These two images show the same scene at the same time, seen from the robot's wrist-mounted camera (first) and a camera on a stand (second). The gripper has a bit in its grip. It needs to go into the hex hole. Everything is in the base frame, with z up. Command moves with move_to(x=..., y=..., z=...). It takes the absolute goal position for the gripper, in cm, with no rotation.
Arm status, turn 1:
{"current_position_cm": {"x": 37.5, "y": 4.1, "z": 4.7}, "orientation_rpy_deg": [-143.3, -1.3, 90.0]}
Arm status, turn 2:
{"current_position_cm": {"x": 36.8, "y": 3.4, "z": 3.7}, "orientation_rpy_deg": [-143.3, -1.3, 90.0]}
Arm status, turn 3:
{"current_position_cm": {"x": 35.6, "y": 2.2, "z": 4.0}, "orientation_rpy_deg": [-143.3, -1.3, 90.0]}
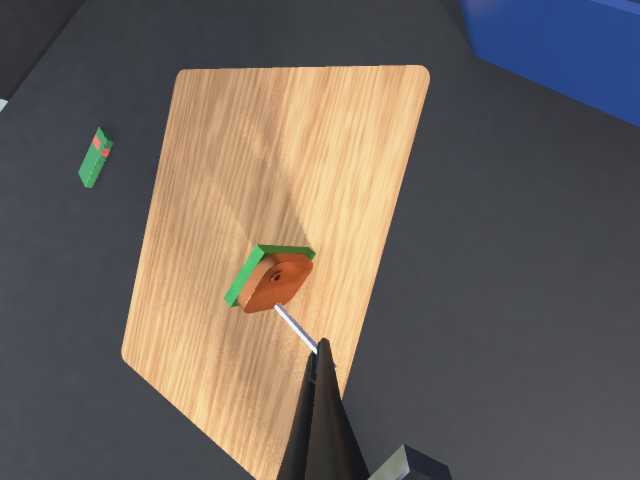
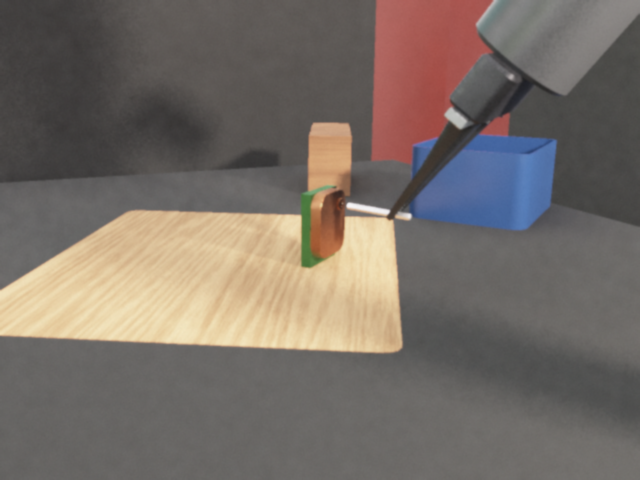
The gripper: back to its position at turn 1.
move_to(x=37.5, y=4.1, z=4.7)
